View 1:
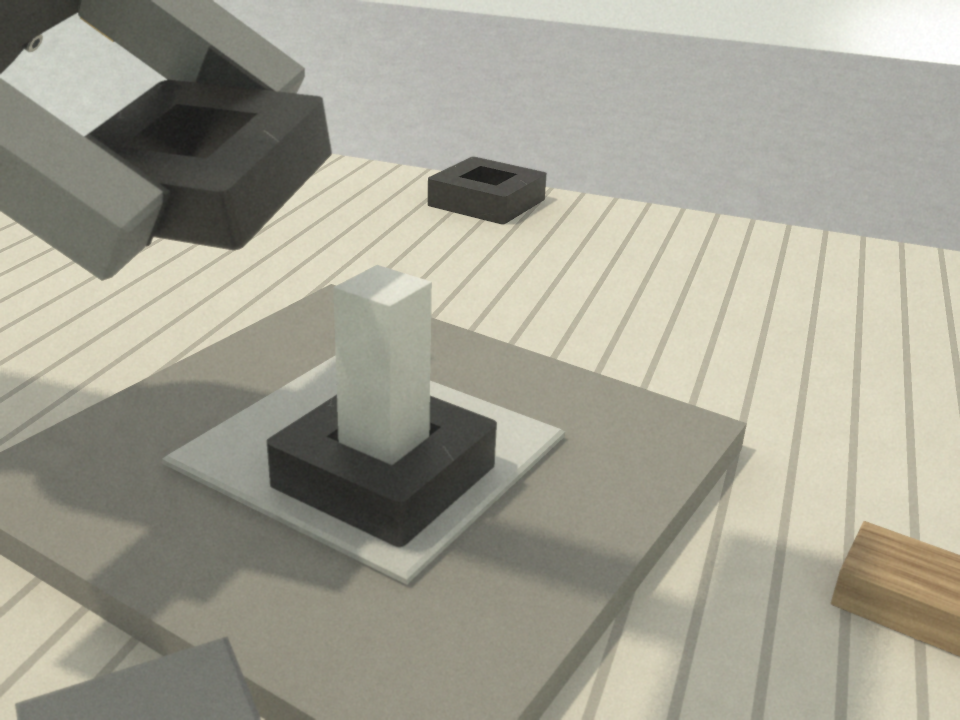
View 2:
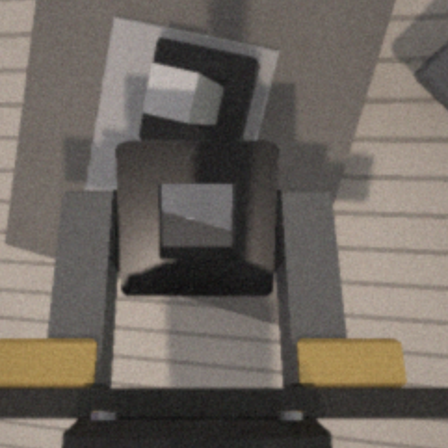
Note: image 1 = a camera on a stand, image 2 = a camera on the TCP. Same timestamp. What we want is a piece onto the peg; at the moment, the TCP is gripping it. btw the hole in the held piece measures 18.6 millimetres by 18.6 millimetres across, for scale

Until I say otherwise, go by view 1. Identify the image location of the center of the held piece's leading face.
(205, 186)
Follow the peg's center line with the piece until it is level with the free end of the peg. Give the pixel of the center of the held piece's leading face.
(215, 280)
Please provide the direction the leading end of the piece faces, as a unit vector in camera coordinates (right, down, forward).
[0.06, 0.77, 0.64]
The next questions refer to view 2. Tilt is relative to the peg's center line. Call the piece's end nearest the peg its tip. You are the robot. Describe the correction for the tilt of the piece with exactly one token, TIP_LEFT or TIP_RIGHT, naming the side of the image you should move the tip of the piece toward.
TIP_RIGHT
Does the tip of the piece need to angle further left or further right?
Further right
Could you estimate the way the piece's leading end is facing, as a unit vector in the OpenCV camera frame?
[0.00, -0.24, 0.97]
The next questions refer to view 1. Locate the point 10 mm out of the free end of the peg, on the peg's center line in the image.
(382, 239)
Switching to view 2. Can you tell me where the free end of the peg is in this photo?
(170, 93)
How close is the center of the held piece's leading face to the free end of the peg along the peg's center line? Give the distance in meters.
0.0202 m
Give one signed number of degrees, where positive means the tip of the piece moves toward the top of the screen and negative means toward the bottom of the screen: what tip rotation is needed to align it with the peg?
-2
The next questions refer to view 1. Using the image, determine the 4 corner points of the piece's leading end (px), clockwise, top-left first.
(65, 223), (177, 132), (335, 152), (240, 252)
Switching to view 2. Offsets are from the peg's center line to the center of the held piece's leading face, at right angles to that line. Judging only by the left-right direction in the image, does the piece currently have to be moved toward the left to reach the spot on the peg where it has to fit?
Yes
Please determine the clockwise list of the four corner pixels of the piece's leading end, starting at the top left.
(122, 140), (271, 140), (266, 280), (128, 280)
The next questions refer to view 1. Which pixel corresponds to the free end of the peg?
(383, 284)
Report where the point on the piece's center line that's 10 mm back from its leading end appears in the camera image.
(193, 140)
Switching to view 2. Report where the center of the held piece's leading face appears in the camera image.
(197, 212)
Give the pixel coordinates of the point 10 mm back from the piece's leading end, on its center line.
(197, 220)
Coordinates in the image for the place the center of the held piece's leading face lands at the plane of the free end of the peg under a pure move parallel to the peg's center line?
(210, 201)
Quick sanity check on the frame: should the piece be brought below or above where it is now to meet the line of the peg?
Above
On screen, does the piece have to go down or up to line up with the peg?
Up
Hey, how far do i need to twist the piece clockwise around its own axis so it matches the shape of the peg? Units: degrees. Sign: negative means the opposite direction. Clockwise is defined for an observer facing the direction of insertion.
+13
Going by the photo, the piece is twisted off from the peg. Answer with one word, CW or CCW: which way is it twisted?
CCW
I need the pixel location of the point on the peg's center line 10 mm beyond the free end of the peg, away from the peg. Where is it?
(160, 90)
